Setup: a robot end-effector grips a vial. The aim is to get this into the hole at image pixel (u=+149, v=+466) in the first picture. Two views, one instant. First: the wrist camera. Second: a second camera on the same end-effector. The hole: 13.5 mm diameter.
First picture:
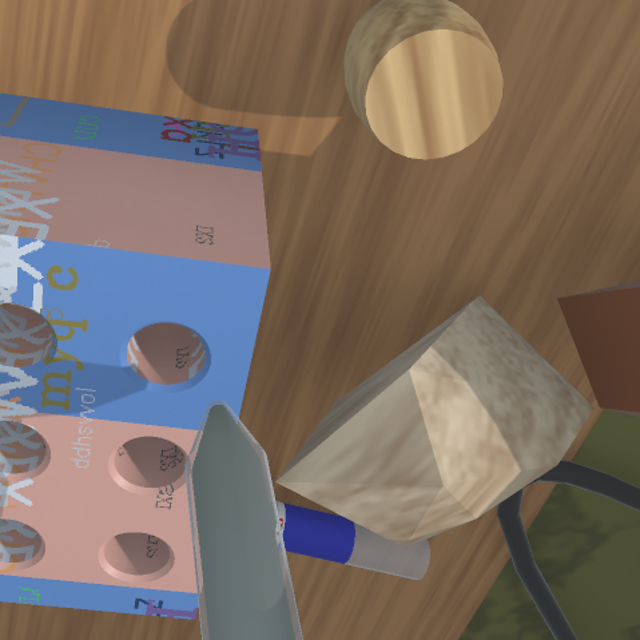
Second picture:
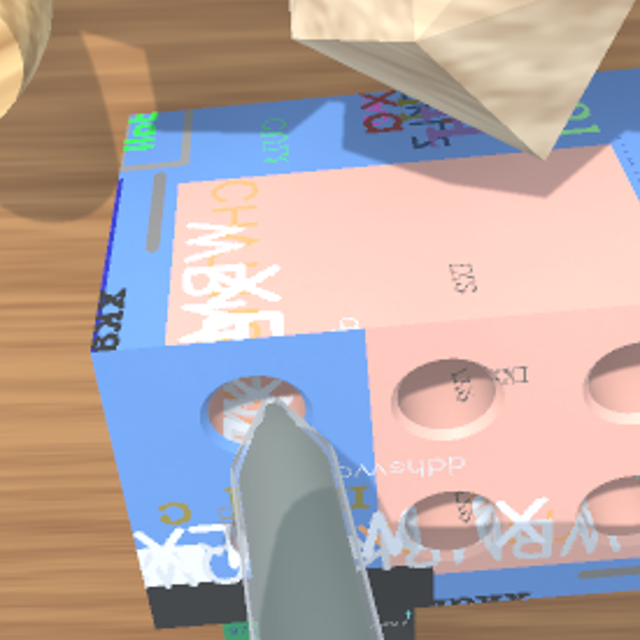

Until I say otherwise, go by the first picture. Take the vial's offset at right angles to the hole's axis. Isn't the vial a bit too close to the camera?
Yes

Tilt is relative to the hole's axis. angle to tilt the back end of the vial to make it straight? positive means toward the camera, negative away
+7.4°

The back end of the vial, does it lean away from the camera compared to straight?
Yes

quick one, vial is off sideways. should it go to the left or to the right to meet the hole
to the left

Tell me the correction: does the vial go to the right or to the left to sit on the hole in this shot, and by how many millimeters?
To the left, 11.2 millimeters

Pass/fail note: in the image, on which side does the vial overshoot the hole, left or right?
Right

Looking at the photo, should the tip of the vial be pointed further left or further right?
It should be pointed further right.

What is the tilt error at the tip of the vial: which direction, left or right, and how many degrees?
Left, 7.6°
